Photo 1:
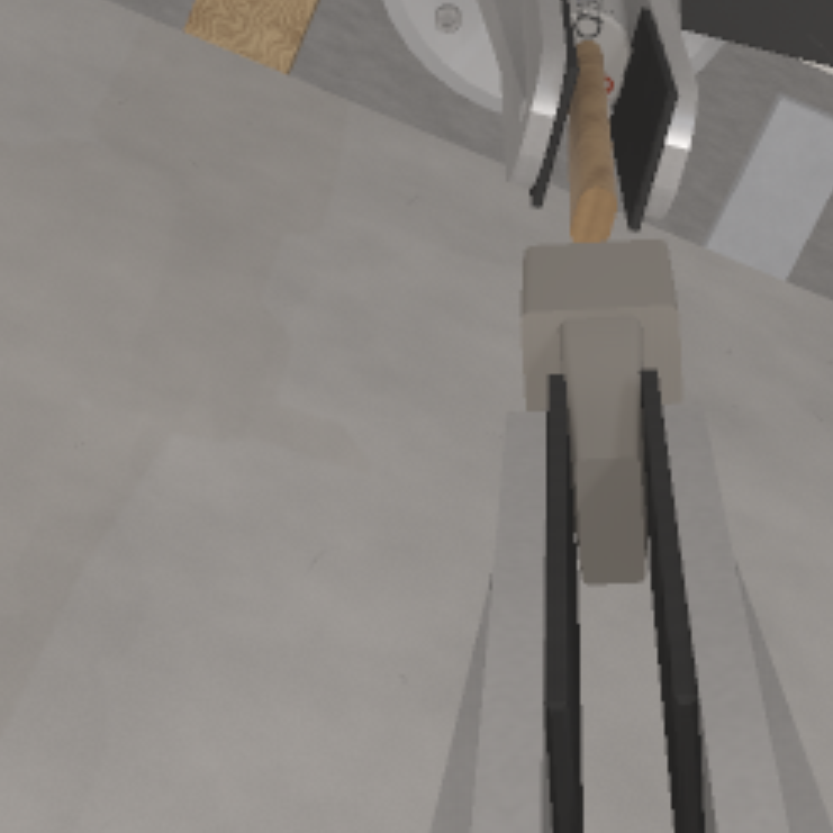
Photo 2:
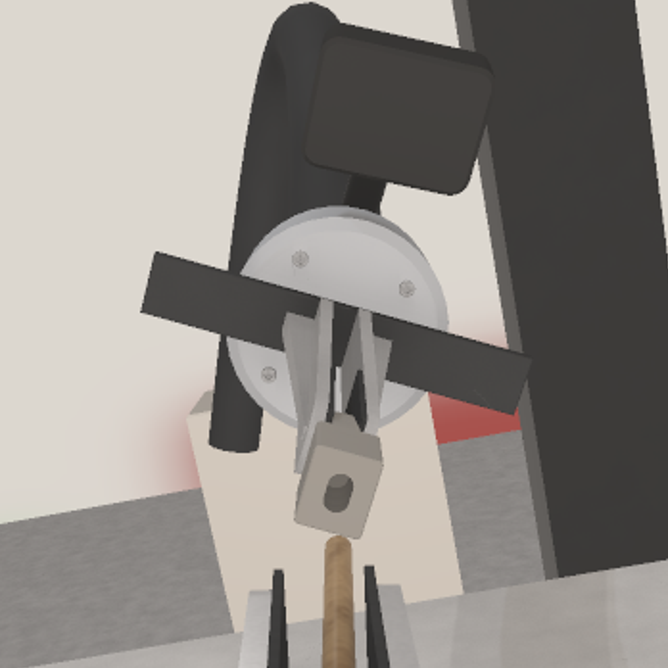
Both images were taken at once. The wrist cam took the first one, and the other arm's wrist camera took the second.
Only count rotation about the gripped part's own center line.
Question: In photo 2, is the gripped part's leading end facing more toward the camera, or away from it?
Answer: toward
